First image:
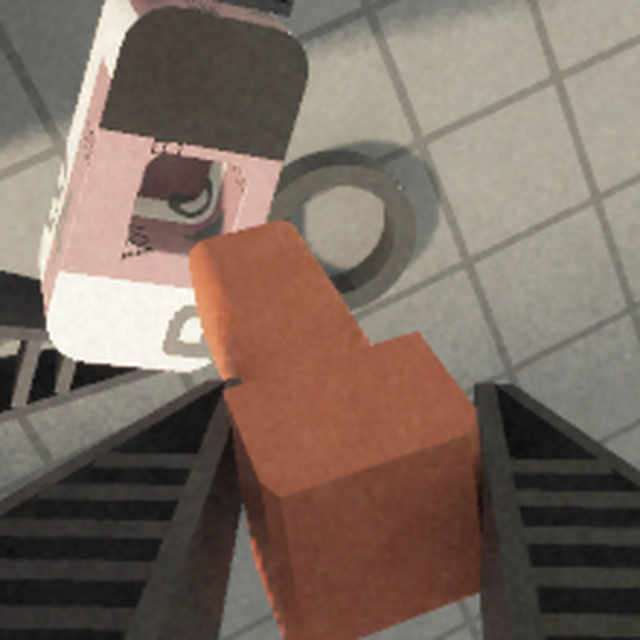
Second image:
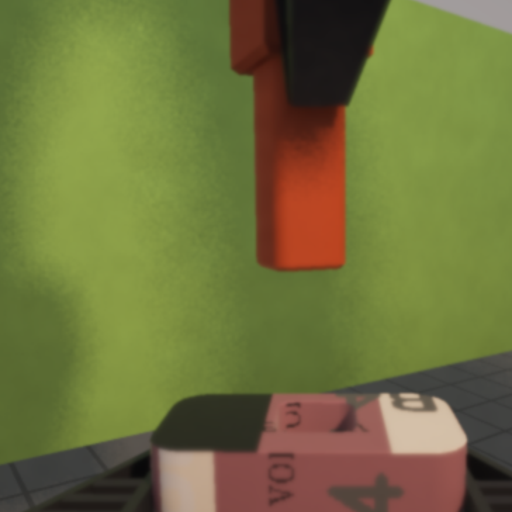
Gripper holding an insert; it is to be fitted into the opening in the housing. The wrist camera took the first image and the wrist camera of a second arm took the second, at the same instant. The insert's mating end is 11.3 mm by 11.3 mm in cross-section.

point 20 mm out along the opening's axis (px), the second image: (315, 286)
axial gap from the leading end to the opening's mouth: 22.8 mm
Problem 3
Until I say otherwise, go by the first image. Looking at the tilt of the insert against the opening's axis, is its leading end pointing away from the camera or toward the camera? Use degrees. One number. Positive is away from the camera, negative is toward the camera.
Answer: -1
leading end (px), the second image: (300, 267)
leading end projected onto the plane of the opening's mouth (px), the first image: (207, 191)
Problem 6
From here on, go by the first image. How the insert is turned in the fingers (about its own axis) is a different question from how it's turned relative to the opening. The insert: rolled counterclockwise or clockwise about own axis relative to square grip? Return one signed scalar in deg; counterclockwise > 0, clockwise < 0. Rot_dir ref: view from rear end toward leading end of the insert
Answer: 8
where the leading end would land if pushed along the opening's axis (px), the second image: (301, 411)
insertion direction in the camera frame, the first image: [-0.33, -0.26, 0.91]
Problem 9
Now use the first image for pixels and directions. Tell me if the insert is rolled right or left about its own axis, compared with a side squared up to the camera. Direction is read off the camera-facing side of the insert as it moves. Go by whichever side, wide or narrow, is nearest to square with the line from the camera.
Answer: right
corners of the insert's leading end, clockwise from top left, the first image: (191, 246), (287, 220), (301, 305), (207, 332)
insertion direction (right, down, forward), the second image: [0.01, 0.99, 0.15]
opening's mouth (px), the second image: (315, 415)
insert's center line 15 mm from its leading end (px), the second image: (299, 165)
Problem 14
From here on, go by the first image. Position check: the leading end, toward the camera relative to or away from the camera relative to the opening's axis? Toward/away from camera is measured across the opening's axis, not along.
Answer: toward
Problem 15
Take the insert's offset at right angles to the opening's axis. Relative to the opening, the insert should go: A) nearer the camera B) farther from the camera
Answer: B
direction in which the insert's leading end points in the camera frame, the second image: [0.00, 0.99, 0.13]
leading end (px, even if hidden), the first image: (247, 276)
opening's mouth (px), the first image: (188, 206)
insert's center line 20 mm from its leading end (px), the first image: (302, 380)
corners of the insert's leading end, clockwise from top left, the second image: (258, 265), (316, 262), (344, 268), (280, 272)
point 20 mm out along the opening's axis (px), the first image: (220, 282)
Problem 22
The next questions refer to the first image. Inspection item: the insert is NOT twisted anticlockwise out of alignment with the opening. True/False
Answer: False
